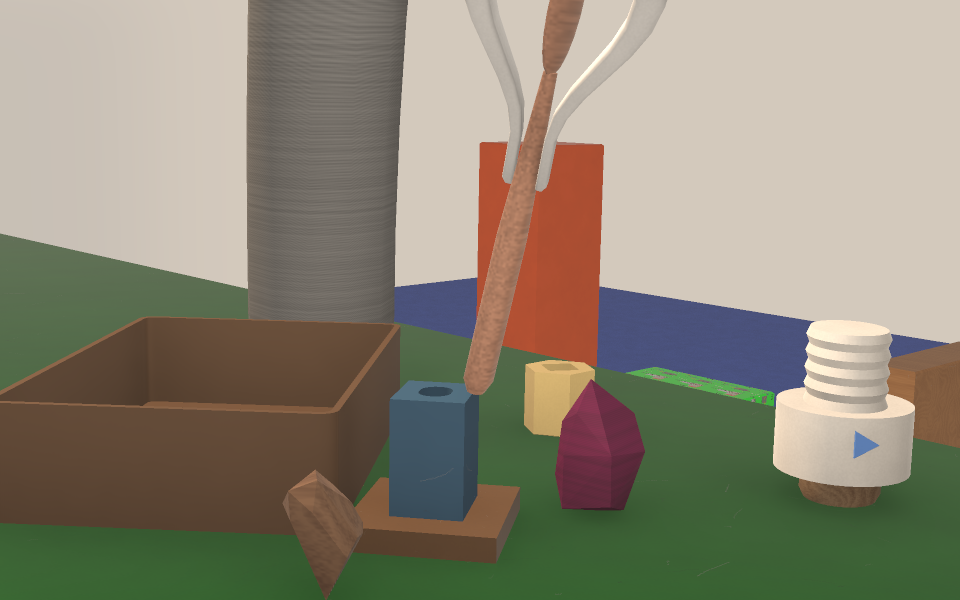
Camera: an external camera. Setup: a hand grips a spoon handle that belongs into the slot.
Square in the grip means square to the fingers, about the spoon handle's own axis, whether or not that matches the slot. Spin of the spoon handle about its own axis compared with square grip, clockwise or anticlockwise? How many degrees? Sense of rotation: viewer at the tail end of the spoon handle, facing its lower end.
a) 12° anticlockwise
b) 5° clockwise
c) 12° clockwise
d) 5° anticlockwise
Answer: c
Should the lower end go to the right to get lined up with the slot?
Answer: no
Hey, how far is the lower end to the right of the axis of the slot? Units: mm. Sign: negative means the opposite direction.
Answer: +12.7
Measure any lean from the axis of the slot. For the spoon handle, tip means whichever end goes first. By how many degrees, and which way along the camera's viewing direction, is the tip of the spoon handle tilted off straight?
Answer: 7° away from the camera
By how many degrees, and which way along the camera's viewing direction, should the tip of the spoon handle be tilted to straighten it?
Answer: 7° toward the camera
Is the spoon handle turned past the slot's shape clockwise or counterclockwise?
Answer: clockwise
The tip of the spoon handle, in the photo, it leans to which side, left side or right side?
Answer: left
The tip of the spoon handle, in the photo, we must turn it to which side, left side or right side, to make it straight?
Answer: right
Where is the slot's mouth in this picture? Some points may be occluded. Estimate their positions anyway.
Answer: (435, 391)
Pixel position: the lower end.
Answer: (475, 391)
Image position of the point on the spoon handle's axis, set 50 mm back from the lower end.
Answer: (510, 241)
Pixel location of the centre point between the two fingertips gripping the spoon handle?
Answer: (524, 184)
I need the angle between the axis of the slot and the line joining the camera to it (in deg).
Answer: 77°
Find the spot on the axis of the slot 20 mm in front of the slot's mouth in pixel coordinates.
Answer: (436, 329)
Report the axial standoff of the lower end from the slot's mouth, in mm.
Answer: 0.7 mm
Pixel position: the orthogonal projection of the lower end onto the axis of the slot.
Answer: (435, 389)
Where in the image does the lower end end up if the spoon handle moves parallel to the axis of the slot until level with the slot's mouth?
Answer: (475, 393)
